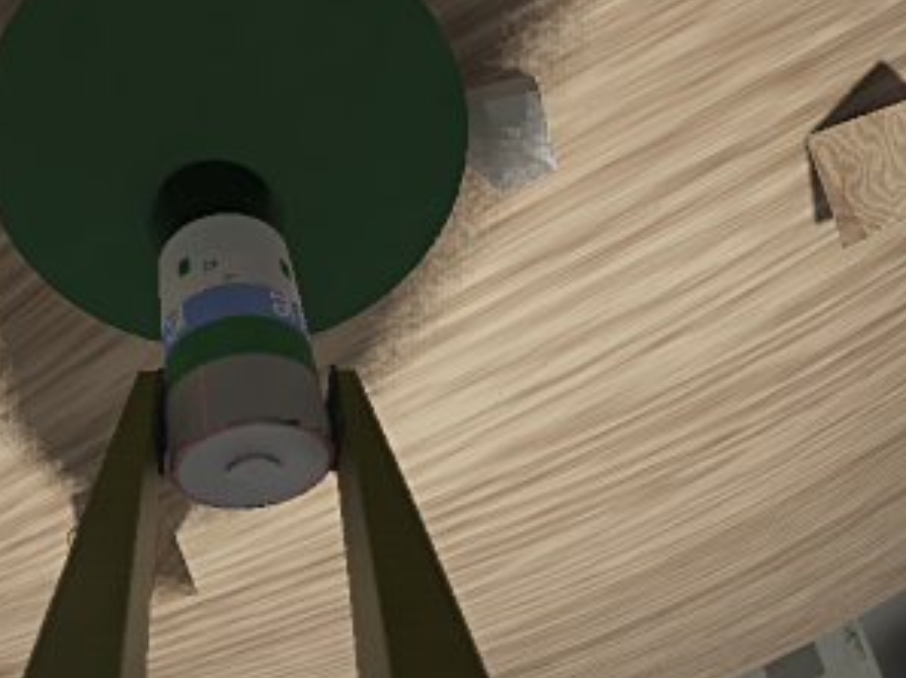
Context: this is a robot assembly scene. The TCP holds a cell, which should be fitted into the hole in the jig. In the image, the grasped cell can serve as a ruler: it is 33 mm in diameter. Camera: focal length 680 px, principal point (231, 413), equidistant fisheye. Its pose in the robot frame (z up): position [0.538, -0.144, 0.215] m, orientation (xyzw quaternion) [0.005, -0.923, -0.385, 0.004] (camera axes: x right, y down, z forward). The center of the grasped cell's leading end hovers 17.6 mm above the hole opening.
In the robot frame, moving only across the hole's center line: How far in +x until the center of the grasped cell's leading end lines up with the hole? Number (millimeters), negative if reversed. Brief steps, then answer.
Move right ≈ -2.9 mm, along [-1.00, 0.02, 0.00]
Move away from the camera ≈ -3.6 mm, along [0.02, 1.00, 0.00]
x: -2.9 × -1.0 + -3.6 × 0.02 = 2.8 mm
So: 2.8
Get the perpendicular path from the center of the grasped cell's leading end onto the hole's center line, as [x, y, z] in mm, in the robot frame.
[2.8, -3.6, 0.0]
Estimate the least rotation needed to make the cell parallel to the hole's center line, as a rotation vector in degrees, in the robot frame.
[7, 6, 0]
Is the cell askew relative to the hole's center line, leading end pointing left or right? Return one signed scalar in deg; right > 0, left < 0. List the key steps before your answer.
Leading end at (224, 265)
50 mm back along its center line: (247, 424)
If it were straight, that would be at (222, 403)
The difference has a component of 25.3 px right
At about 4.97 px/mm, that's 25.3 / 4.97 = 5.1 mm
Its back end leans asin(5.1 / 50) = 6° that way, so its leading end points left
So: -6
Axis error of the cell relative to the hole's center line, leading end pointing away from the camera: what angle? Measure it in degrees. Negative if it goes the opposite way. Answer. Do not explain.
-7
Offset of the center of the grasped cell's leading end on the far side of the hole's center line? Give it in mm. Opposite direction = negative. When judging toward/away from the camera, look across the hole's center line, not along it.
3.6
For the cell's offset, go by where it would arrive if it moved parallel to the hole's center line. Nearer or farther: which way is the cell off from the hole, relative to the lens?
Farther
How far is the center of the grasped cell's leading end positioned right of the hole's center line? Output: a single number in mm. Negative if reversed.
2.9
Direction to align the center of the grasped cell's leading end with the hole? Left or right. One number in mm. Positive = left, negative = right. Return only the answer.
2.9
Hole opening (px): (214, 219)
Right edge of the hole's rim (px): (276, 221)
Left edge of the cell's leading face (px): (159, 268)
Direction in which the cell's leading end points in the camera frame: [-0.10, -0.79, 0.60]
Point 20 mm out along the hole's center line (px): (212, 258)
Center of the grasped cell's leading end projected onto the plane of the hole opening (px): (224, 231)
